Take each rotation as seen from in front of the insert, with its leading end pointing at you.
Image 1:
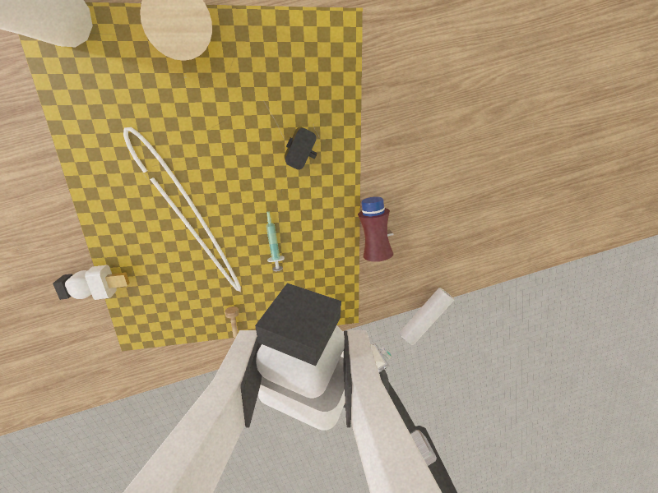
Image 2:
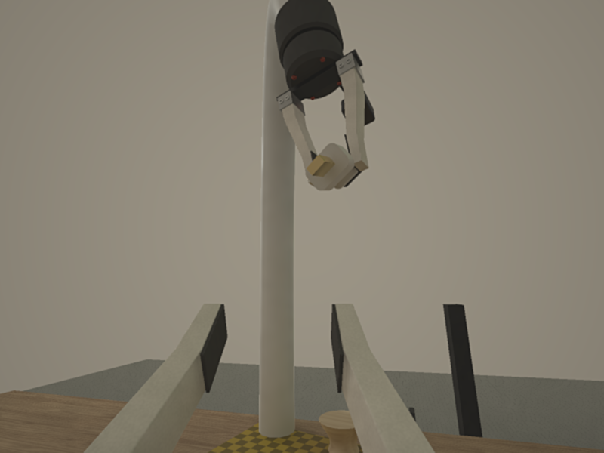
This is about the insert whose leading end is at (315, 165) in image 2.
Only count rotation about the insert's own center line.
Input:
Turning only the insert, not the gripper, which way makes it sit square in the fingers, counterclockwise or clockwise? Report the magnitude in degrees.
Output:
Clockwise, 23°
